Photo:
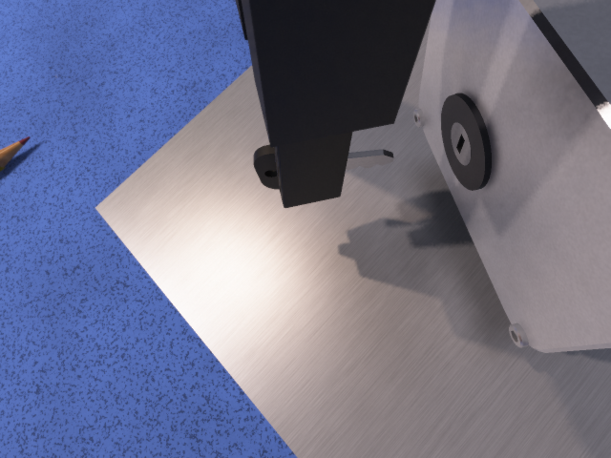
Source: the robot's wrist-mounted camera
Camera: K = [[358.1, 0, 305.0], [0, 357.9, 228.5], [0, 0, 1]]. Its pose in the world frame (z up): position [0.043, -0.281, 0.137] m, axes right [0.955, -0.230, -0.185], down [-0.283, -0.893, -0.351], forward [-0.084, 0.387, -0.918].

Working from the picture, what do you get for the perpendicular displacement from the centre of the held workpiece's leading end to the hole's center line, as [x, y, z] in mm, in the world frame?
[0.0, -2.5, 0.1]

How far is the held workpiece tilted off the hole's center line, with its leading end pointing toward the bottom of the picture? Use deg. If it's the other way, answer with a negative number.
+11

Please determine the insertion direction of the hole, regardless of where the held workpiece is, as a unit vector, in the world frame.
[1.00, 0.00, 0.00]

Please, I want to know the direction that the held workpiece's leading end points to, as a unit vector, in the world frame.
[0.98, -0.19, -0.07]

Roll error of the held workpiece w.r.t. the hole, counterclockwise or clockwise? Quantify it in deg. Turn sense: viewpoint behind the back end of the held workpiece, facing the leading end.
0°

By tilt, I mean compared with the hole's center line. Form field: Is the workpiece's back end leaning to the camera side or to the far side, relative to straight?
The back end leans 2° to the far side.

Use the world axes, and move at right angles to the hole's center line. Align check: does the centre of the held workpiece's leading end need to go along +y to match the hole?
no

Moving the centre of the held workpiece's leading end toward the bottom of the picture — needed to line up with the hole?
yes

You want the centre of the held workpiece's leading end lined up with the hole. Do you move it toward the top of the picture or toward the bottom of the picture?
down

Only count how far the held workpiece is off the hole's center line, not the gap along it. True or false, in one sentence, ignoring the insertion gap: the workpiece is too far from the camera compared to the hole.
True, it is too far from the camera.

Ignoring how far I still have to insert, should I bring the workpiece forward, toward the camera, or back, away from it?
I should bring it forward.
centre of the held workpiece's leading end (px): x=393, y=157
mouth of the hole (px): x=460, y=144
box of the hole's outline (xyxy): [456, 133, 465, 154]
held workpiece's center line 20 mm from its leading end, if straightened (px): x=325, y=177
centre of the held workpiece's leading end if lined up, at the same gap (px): x=395, y=163
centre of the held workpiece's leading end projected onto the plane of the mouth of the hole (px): x=457, y=137
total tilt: 12°
